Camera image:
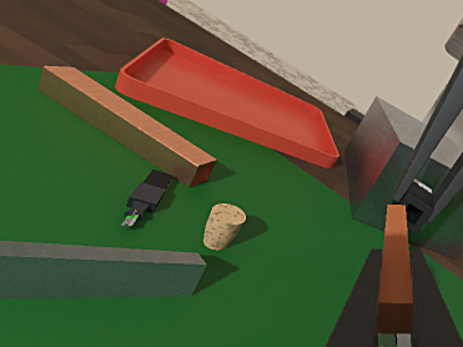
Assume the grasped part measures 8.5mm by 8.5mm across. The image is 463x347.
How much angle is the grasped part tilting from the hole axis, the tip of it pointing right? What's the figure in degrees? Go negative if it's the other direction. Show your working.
Tip at (396, 213)
50 mm back along its center line: (395, 263)
If it were straight, that would be at (387, 272)
The difference has a component of 7.6 px right
At about 3.03 px/mm, that's 7.6 / 3.03 = 2.5 mm
Its rear end leans asin(2.5 / 50) = 3° that way, so its tip points left
Answer: -3

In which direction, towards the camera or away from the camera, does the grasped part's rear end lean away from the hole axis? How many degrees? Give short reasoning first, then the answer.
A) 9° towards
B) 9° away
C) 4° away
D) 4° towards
If it were straight, the grasped part would be seen about 23° from end-on
It's seen about 19° from end-on
Its rear end leans 23 - 19 = 4° towards the camera, so its tip points away from the camera
Answer: D

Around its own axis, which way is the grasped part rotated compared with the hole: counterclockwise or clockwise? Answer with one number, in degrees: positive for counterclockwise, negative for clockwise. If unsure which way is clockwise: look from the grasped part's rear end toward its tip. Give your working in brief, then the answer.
Across its tip, its midline runs from (387, 213) to (405, 213)
Matched to the hole, that would run from (388, 208) to (403, 218)
So it's rolled about 32° counterclockwise
Answer: 32

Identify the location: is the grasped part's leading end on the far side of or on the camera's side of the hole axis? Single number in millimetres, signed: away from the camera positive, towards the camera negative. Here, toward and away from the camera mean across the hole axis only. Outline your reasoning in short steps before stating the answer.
Tip at (396, 213), hole at (411, 214)
Gap along the axis ≈ 9.9 mm
Pushed straight in, it lands at (397, 205)
Its miss has a component of 7.3 px towards the camera
Scale that way ≈ 1.84 px/mm
Offset = 7.3 / 1.84 = 4.0 mm
Answer: -4.0

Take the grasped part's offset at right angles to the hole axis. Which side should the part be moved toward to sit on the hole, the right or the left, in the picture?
right

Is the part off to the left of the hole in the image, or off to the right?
It's off to the left.

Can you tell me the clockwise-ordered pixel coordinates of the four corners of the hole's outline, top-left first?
(409, 203), (423, 212), (414, 225), (399, 216)
